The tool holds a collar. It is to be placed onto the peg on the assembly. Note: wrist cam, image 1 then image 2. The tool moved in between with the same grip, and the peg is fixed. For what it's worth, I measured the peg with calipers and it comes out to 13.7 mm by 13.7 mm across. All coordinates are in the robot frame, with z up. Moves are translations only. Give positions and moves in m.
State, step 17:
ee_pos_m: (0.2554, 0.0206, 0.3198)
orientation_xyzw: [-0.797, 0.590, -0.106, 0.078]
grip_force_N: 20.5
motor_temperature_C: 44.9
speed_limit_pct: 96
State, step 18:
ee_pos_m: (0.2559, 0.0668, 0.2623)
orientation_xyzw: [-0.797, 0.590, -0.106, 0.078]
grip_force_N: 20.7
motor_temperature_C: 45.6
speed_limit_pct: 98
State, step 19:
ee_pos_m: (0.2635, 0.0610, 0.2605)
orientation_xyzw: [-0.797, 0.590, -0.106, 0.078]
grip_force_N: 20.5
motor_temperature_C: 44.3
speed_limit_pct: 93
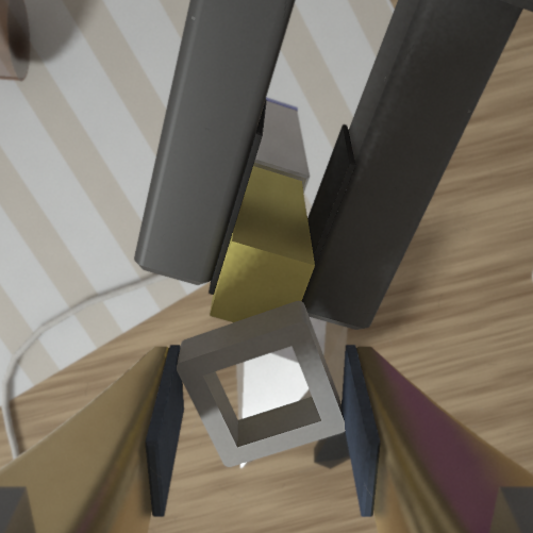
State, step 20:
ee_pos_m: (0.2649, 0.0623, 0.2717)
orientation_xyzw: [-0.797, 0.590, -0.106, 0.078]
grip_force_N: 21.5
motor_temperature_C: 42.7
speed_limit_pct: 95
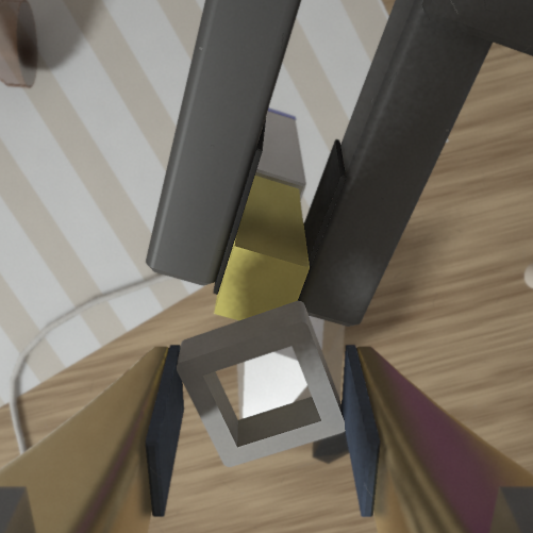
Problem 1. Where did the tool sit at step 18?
(0.2559, 0.0668, 0.2623)

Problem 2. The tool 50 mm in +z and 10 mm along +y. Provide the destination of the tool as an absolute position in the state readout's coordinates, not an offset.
(0.2649, 0.0723, 0.3217)

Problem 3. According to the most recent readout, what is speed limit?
95%
